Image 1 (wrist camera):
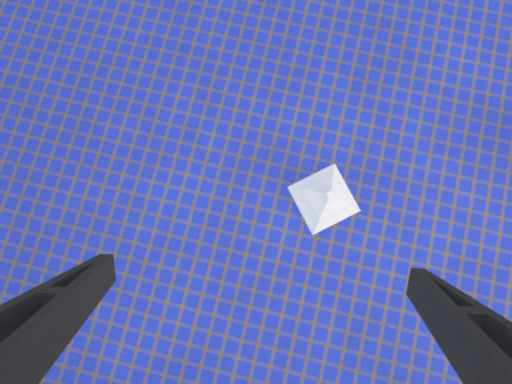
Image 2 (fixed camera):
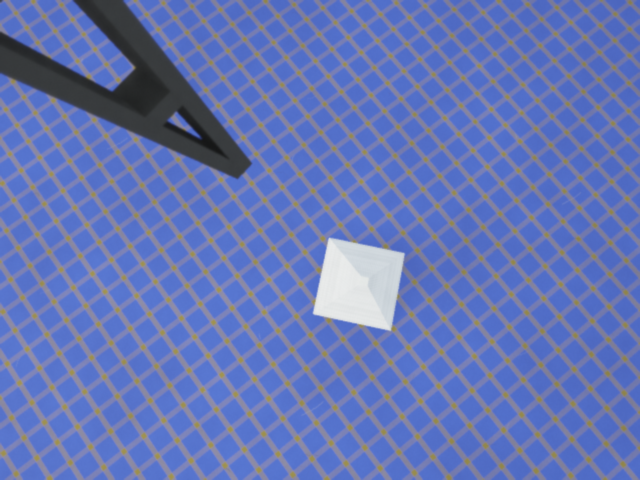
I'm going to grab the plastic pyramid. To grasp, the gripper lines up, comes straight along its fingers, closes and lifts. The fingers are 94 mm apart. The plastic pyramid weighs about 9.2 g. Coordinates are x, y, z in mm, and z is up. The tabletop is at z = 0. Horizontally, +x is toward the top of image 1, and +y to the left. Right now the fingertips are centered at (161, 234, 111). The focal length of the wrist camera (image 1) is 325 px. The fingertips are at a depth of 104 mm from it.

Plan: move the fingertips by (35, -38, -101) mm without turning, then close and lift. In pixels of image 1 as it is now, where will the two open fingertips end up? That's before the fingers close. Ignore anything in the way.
(247, 198) and (394, 204)

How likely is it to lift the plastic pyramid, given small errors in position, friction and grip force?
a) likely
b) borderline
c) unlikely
c
